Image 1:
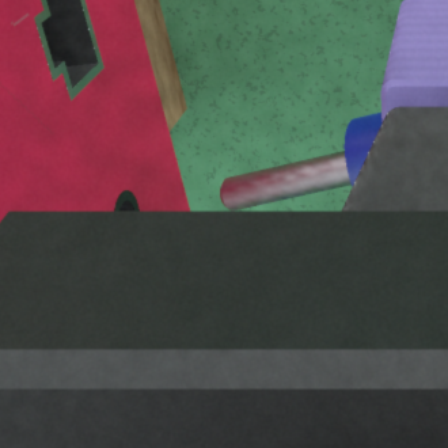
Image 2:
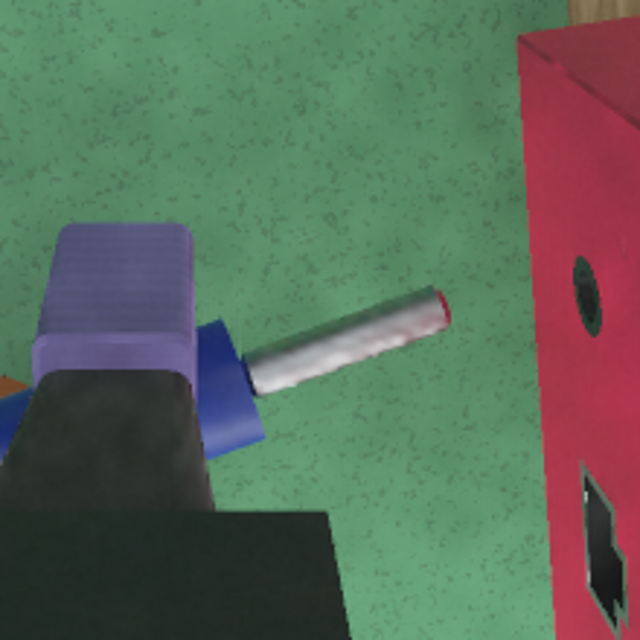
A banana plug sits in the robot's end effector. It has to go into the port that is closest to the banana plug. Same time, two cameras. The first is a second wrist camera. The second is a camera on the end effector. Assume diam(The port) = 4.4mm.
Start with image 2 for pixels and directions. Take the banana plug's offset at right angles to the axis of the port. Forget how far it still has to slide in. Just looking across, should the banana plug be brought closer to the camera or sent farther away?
closer
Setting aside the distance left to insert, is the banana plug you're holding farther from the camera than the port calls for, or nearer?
Farther
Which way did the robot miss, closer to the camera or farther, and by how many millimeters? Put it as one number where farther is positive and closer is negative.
+3 mm
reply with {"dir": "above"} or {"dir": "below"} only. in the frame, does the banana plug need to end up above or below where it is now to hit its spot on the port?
{"dir": "below"}
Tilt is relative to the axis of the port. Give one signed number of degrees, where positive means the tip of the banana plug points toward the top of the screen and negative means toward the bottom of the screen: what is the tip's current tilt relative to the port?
11
